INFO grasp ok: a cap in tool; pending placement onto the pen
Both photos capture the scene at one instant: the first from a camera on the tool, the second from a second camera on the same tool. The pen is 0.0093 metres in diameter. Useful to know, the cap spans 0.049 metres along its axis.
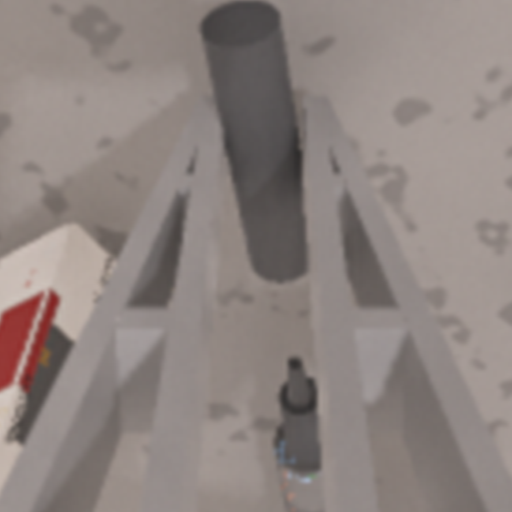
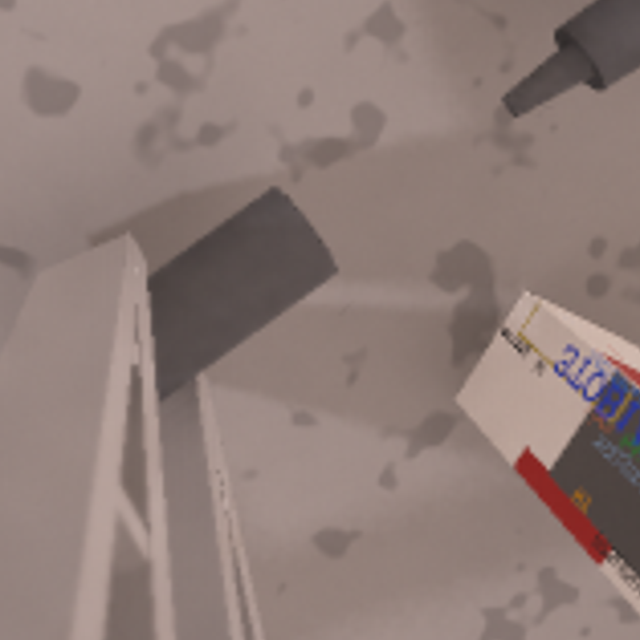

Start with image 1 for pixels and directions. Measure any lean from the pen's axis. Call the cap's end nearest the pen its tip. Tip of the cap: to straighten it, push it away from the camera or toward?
Toward
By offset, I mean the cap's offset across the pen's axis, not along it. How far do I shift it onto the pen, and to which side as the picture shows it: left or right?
1 mm to the left
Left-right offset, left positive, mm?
-1 mm
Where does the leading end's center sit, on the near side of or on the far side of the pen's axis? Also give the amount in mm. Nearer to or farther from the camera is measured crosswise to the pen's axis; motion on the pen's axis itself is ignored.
1 mm to the far side
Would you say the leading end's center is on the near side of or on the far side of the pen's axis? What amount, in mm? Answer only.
1 mm to the far side
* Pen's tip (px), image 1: (294, 362)
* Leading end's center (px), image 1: (283, 256)
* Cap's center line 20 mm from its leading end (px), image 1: (267, 171)
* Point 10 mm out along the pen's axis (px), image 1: (288, 325)
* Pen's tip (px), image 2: (509, 107)
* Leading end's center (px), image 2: (306, 228)
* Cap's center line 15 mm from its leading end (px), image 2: (195, 308)
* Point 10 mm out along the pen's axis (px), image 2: (434, 159)
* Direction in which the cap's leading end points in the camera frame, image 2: [0.81, -0.58, 0.06]
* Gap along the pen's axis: 26 mm
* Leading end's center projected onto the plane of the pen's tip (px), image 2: (500, 96)
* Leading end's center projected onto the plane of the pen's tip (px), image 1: (300, 356)
